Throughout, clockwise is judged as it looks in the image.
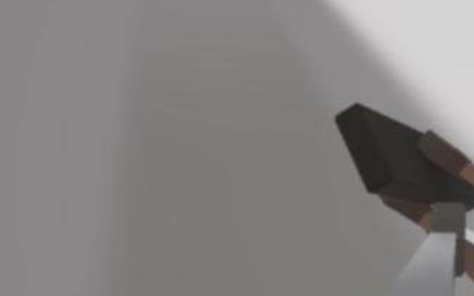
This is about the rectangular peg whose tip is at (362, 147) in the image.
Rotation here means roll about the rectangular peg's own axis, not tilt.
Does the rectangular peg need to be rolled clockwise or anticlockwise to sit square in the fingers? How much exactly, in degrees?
anticlockwise, 21.2°
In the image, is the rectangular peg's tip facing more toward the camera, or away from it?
toward
